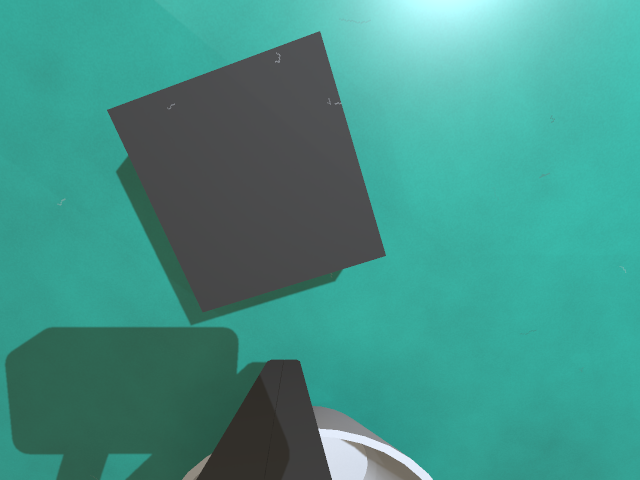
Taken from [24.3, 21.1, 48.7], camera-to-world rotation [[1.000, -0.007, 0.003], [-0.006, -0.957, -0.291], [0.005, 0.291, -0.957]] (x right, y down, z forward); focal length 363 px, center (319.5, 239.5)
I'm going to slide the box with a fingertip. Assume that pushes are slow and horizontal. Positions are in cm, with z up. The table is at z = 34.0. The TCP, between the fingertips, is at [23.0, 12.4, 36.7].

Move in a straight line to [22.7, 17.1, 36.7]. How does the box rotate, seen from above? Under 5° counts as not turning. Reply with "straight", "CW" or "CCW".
straight

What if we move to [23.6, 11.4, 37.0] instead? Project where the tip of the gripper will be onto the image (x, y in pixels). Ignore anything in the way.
[301, 391]

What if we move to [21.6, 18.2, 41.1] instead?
[198, 261]

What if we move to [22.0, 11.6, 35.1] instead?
[265, 358]

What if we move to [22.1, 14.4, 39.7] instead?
[243, 369]

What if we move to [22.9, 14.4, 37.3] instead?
[279, 326]

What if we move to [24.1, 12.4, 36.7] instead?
[313, 363]
